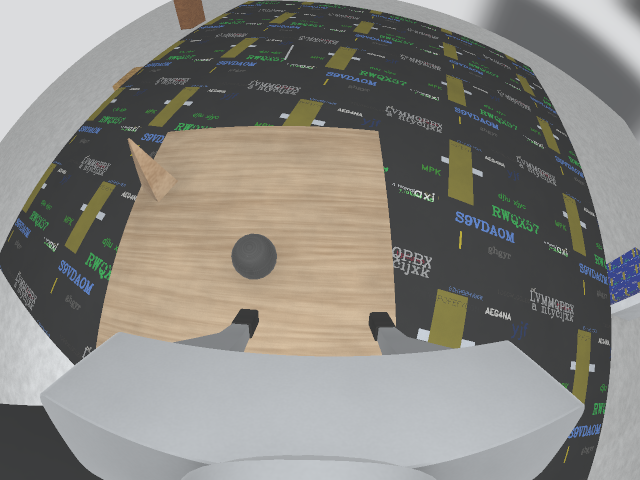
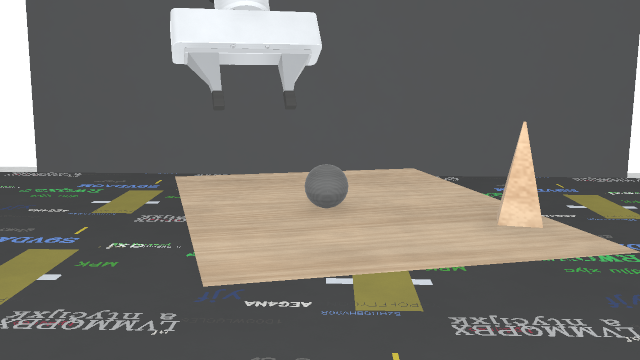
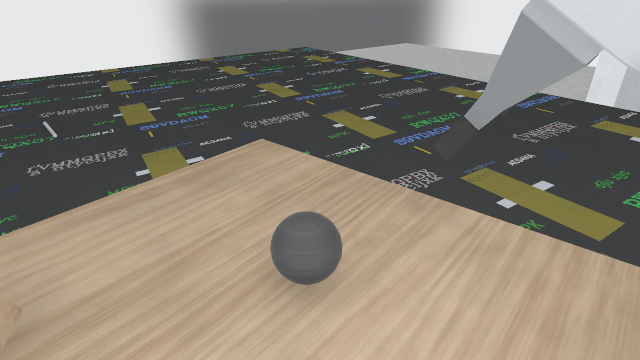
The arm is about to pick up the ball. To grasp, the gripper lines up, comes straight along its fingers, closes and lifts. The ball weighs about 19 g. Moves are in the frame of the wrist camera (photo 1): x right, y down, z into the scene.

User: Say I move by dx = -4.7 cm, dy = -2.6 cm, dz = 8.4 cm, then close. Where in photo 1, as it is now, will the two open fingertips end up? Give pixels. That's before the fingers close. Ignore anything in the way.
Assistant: (227, 257) and (295, 259)

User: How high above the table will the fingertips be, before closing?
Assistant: 2.2 cm

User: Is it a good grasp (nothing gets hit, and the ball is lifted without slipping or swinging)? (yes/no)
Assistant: yes
